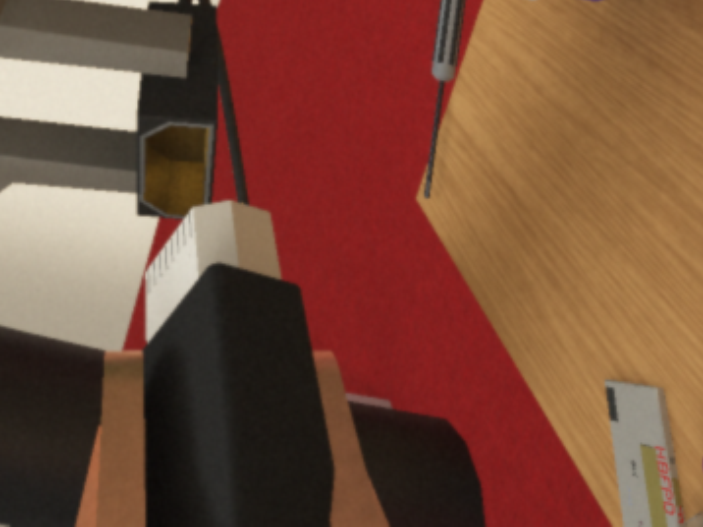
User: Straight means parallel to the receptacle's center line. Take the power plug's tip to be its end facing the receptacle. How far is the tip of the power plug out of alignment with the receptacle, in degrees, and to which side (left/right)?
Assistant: 5.1 degrees, left
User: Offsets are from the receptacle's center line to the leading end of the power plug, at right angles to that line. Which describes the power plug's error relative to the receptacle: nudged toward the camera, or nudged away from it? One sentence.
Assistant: It's nudged toward the camera.
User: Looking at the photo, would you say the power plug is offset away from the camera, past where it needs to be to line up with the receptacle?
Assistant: No
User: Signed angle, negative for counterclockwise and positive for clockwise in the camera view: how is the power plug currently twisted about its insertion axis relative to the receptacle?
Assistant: 23.9°
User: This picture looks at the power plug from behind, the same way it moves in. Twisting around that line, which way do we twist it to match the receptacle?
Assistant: Counterclockwise.
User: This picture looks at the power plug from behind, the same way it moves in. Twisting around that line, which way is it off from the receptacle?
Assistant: Clockwise.
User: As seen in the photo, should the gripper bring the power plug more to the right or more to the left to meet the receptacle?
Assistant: It should bring it more to the left.
